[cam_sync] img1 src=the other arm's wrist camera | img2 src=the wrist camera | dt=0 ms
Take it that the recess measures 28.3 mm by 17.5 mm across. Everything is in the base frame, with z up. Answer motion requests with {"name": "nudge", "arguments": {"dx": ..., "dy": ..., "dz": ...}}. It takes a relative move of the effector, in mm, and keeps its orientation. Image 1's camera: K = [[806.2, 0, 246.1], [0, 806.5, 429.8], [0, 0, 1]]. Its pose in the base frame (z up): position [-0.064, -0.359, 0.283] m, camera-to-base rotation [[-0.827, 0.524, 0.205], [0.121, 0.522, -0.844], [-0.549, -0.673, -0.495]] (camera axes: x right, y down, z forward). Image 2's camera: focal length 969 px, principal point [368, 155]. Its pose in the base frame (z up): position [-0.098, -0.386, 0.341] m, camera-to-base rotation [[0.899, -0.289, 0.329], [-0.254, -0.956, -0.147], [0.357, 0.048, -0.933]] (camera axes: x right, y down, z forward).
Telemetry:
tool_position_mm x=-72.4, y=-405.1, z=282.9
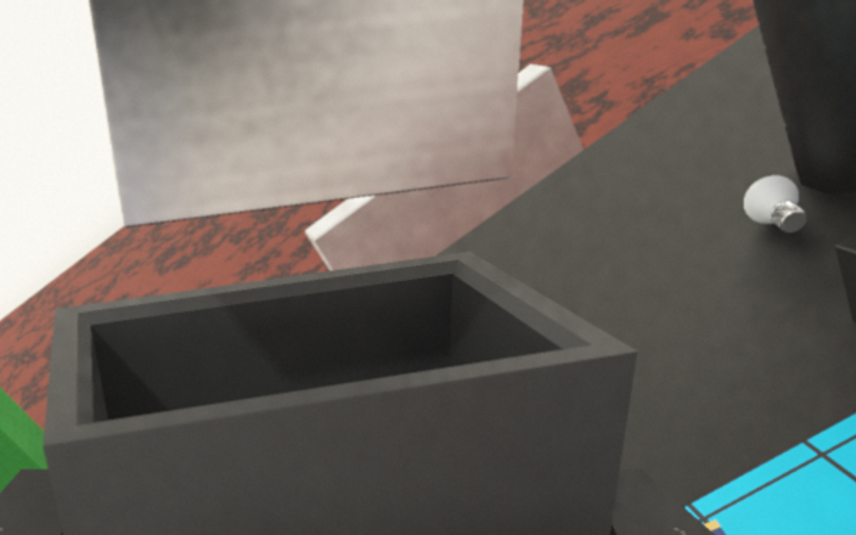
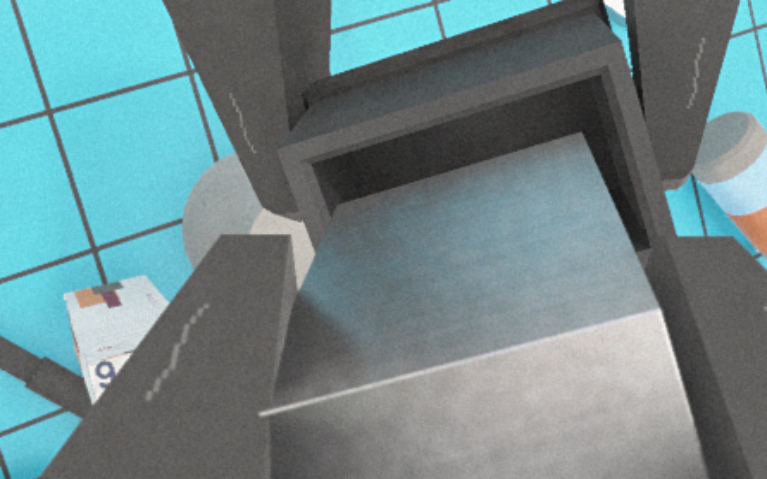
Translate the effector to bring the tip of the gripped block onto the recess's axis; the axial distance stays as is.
{"name": "nudge", "arguments": {"dx": 0.1, "dy": -1.5, "dz": -0.1}}
